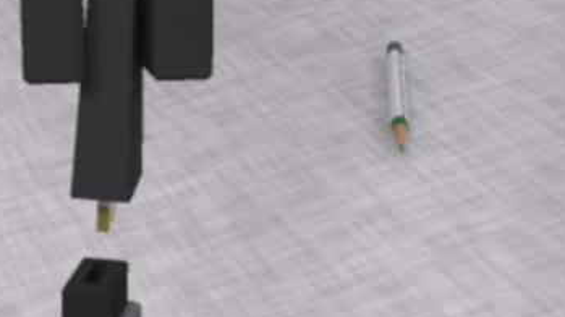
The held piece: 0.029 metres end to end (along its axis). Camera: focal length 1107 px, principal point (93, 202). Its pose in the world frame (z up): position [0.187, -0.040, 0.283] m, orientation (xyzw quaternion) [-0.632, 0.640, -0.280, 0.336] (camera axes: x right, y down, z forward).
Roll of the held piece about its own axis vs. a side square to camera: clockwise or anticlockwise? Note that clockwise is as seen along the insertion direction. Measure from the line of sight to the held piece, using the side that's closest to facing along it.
clockwise
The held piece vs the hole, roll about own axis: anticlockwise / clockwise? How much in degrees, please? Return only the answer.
4.8° anticlockwise
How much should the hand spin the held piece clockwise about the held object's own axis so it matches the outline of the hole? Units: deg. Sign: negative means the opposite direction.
4.8
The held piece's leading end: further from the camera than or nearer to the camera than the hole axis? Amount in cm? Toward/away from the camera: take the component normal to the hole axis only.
0.17 cm nearer
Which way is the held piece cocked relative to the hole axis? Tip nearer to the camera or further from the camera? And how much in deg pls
1.7° nearer
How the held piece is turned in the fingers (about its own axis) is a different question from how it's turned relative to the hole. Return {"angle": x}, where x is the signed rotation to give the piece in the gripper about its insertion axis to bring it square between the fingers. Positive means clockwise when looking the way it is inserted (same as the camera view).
{"angle": -13.3}
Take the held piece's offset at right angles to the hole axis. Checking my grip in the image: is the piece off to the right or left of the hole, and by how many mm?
Right, 1.2 mm
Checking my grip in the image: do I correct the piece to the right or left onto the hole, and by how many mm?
Left, 1.2 mm
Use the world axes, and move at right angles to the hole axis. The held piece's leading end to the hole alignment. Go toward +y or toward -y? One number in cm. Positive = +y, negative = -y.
0.13
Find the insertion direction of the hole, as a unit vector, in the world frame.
[-0.31, 0.06, -0.95]
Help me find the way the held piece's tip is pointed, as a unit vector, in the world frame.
[-0.34, 0.10, -0.93]
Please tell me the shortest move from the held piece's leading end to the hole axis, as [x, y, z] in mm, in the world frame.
[1.6, 1.3, -0.4]
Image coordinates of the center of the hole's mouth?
(95, 273)
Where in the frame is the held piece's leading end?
(105, 224)
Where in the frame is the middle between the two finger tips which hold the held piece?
(114, 75)
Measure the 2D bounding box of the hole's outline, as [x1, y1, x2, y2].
[82, 263, 108, 283]
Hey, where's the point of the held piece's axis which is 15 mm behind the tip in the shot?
(111, 100)
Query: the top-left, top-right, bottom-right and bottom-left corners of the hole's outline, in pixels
(94, 263), (108, 264), (97, 283), (82, 282)
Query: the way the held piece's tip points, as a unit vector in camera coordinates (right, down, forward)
[-0.04, 0.95, 0.32]
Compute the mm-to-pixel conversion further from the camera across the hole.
3.3
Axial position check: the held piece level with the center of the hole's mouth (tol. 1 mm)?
no
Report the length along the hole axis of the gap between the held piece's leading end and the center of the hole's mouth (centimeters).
0.70
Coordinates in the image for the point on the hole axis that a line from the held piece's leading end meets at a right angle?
(95, 219)
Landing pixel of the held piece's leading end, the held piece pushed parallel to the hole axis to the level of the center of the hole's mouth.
(105, 278)
